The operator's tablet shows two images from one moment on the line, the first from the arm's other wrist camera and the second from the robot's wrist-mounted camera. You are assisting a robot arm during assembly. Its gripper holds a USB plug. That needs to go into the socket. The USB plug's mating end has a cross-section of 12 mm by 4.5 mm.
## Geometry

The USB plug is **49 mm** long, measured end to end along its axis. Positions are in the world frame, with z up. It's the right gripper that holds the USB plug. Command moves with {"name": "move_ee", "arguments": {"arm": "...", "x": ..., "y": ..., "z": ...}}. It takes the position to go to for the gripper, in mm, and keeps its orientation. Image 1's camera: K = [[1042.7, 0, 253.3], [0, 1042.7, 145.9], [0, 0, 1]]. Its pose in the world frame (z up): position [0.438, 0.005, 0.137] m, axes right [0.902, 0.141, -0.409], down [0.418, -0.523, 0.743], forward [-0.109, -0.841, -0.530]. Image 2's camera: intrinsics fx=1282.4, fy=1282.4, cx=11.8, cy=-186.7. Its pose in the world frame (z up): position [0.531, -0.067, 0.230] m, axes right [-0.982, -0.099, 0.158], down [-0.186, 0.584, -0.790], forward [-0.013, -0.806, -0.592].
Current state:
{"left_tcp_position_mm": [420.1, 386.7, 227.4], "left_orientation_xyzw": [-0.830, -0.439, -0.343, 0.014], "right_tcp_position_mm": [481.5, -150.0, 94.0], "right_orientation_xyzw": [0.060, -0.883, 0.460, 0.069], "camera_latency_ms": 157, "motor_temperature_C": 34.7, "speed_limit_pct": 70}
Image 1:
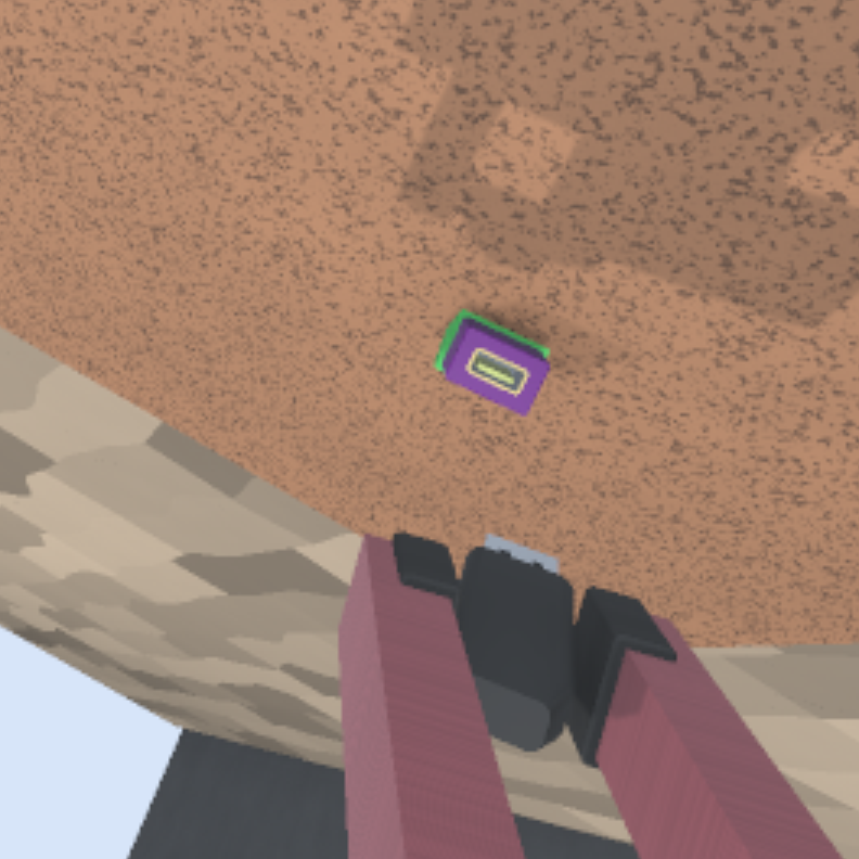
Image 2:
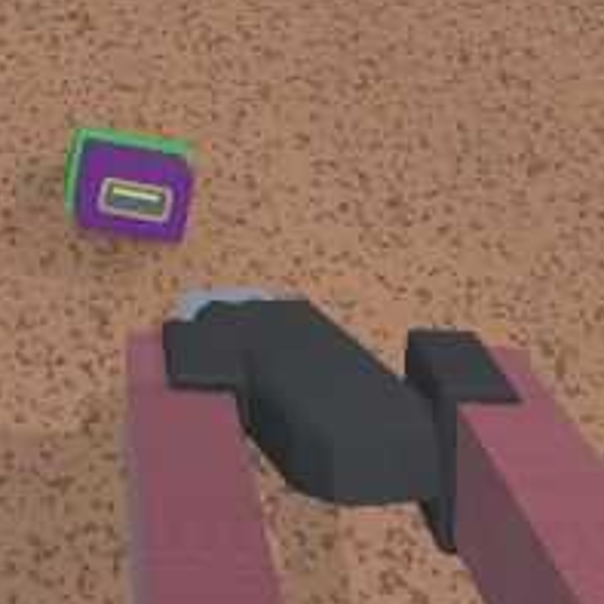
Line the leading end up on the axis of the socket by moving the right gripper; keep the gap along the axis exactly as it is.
{"name": "move_ee", "arguments": {"arm": "right", "x": 481.5, "y": -142.7, "z": 84.0}}
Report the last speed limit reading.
70%
